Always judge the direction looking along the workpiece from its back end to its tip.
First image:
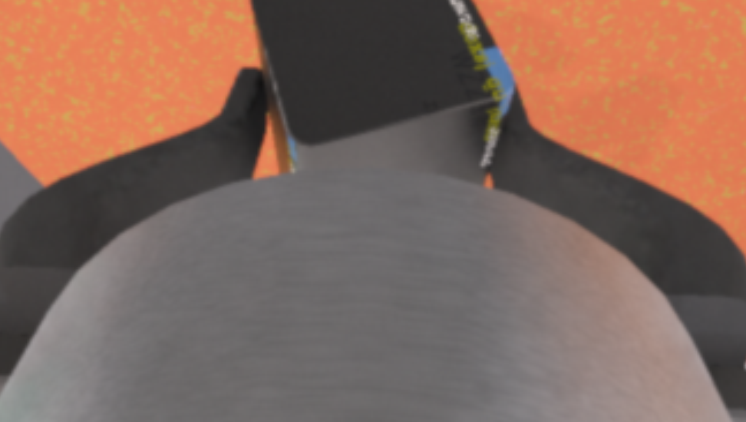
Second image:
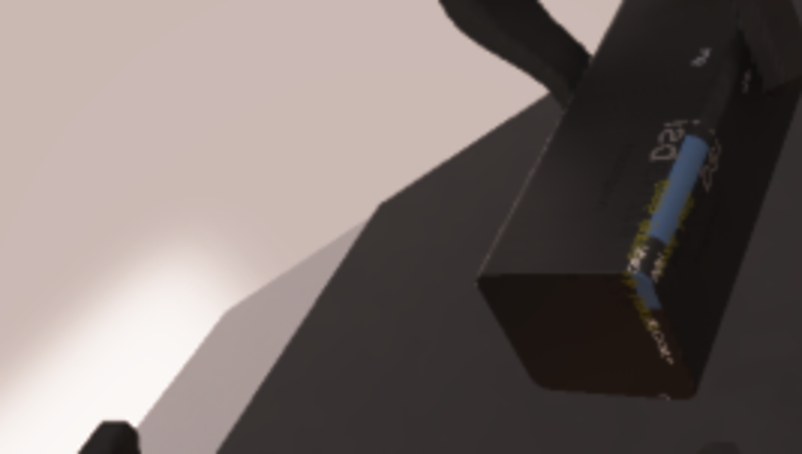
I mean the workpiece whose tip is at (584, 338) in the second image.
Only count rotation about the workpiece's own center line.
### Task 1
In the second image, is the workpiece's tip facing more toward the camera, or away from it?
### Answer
toward
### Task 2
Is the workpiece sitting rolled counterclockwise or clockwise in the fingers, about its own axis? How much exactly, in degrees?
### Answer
19 degrees counterclockwise
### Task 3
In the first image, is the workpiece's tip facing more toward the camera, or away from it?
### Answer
away
